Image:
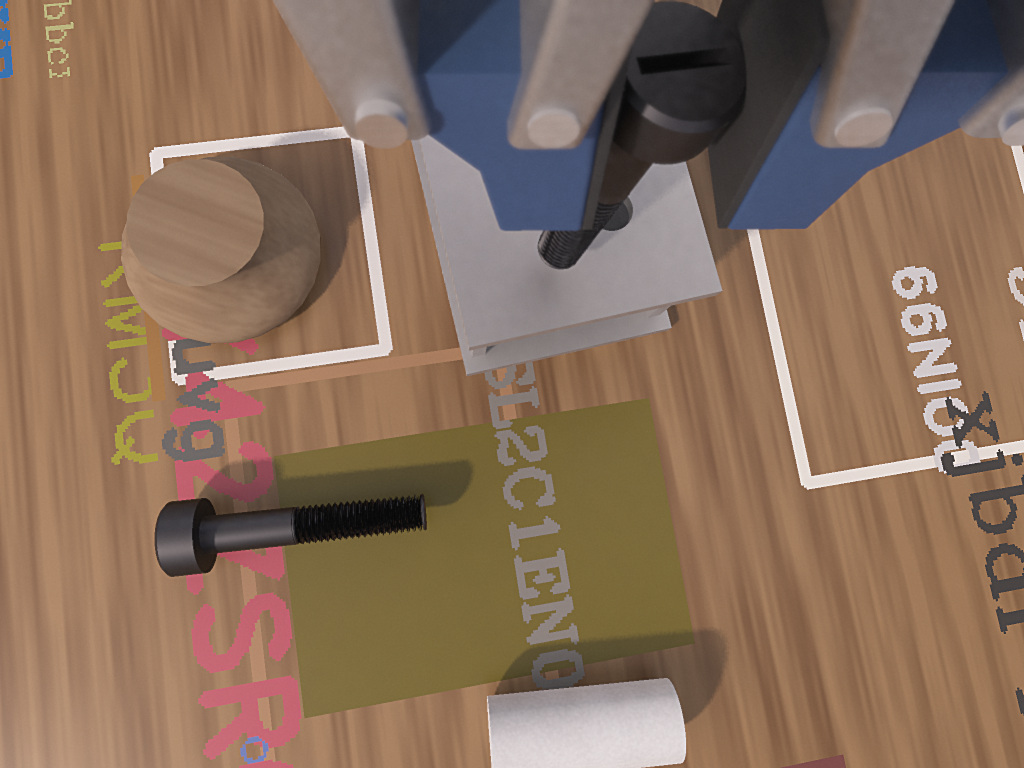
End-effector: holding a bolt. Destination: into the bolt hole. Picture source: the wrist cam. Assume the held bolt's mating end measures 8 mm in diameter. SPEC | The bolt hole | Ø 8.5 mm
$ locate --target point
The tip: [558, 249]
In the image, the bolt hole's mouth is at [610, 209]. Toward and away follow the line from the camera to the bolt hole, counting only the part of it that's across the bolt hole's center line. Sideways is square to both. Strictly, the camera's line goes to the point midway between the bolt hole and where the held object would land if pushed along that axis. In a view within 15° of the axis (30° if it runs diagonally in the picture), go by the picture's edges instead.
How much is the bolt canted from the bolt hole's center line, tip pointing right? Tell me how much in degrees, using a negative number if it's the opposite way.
-4
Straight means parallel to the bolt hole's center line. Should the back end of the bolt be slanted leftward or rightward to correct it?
It should be slanted leftward.
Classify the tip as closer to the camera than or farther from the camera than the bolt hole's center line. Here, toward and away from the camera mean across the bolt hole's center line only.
Closer
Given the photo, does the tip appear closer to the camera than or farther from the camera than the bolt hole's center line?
Closer
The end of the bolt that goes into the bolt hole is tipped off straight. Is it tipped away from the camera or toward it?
toward
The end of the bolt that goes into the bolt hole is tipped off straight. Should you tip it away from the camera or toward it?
away
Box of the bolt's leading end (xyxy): [537, 228, 579, 269]
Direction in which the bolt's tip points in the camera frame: [-0.18, 0.18, 0.97]
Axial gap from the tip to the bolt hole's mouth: 7 mm
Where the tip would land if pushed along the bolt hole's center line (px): [553, 260]
